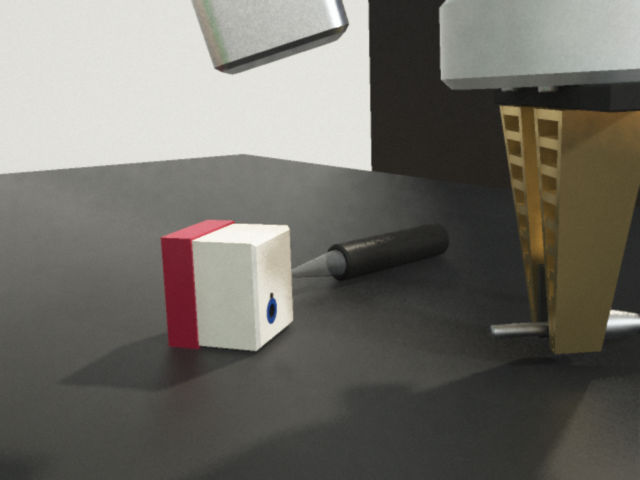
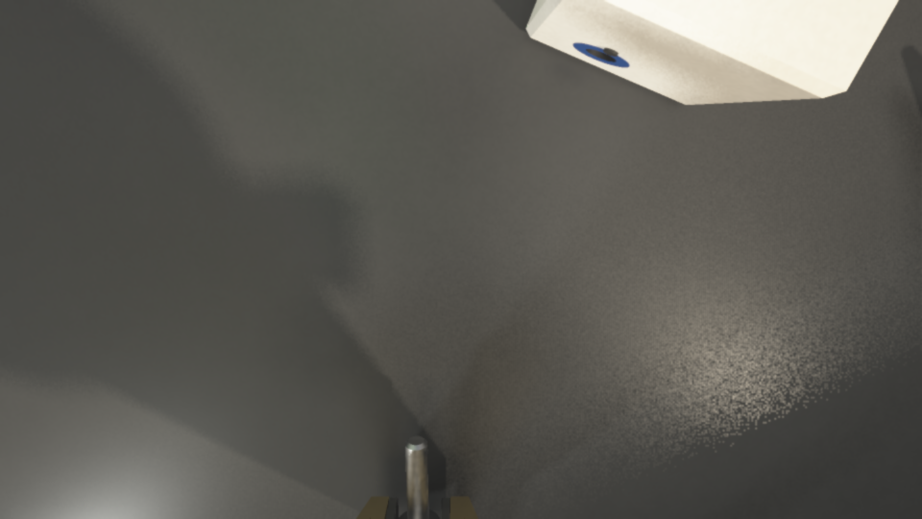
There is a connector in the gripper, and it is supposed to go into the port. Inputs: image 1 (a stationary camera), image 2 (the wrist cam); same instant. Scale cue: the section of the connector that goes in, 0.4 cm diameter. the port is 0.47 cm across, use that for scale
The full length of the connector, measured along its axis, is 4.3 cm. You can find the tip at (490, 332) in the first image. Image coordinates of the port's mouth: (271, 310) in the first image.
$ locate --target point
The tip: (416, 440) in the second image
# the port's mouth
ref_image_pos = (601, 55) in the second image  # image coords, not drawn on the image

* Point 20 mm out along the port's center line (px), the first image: (330, 315)
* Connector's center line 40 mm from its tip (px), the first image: (627, 323)
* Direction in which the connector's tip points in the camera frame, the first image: [-1.00, 0.06, -0.02]
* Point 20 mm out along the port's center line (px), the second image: (543, 186)
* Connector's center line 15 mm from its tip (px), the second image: (418, 511)
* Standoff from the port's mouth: 69.8 mm
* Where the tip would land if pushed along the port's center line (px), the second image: (584, 49)
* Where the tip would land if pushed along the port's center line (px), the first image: (268, 315)
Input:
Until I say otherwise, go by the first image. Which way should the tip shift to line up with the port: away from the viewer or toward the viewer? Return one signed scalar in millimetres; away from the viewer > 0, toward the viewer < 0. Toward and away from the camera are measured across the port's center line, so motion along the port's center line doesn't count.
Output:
2.1
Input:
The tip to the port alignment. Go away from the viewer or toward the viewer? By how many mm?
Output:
Away, 2.1 mm
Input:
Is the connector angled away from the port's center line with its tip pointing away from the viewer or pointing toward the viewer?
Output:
Toward
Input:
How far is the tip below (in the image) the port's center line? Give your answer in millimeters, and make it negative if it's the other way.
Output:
1.5
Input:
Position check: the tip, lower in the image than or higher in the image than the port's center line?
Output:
Lower
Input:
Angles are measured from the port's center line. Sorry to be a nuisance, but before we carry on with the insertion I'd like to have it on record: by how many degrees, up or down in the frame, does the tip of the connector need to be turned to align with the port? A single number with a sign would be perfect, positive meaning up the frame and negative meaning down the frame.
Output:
+8°
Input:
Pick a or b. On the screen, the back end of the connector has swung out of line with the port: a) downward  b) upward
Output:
b
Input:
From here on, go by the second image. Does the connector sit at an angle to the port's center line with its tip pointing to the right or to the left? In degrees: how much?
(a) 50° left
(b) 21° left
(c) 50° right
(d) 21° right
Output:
b
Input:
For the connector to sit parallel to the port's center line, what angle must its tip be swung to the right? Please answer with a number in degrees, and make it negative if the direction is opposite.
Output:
21
